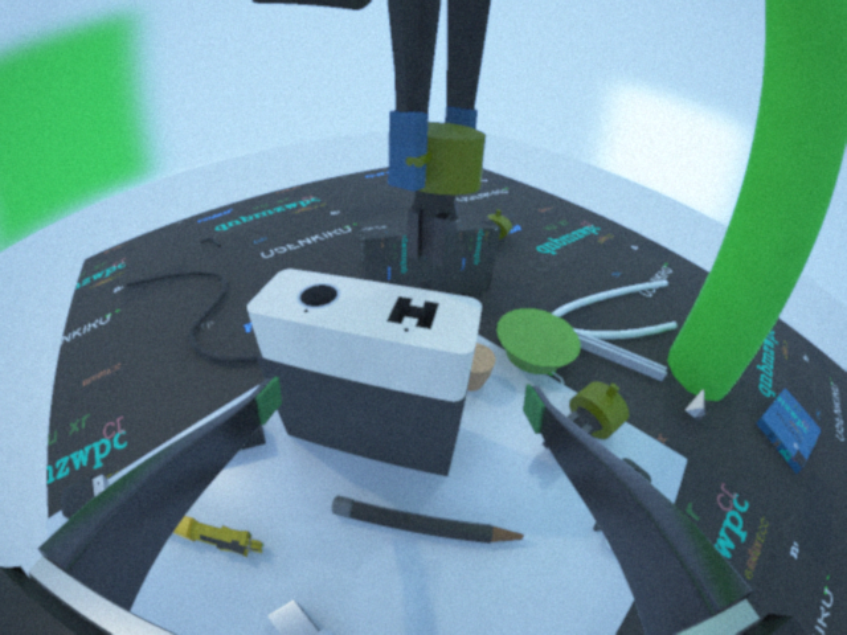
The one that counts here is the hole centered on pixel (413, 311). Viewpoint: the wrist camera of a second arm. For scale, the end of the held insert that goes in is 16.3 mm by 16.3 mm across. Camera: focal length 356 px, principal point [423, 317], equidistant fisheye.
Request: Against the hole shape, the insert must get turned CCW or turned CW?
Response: CCW
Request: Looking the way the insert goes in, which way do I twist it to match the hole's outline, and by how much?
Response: Counterclockwise, 10°
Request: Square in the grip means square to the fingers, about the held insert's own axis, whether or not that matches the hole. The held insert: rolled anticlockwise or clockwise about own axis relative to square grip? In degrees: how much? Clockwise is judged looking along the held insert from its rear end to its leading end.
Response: 12° anticlockwise
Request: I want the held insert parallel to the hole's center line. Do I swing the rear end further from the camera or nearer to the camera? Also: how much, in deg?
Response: 6° further
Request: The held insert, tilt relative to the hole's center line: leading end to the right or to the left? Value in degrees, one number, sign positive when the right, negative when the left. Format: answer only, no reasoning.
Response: 1
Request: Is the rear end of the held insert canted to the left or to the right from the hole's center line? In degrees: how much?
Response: 1° left
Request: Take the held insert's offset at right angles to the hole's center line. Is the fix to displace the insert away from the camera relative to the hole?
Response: No
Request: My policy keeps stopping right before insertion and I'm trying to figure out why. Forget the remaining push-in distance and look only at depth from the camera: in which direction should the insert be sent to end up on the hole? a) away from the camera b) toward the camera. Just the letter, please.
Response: b
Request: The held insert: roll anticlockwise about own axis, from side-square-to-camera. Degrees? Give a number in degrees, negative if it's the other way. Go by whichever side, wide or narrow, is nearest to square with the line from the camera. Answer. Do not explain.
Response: -20
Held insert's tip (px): [431, 252]
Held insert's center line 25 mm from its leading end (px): [434, 202]
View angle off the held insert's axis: 56°
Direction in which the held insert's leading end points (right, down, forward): [-0.03, 0.71, 0.70]
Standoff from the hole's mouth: 12.6 mm
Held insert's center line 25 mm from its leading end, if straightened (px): [435, 200]
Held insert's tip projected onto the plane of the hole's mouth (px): [430, 276]
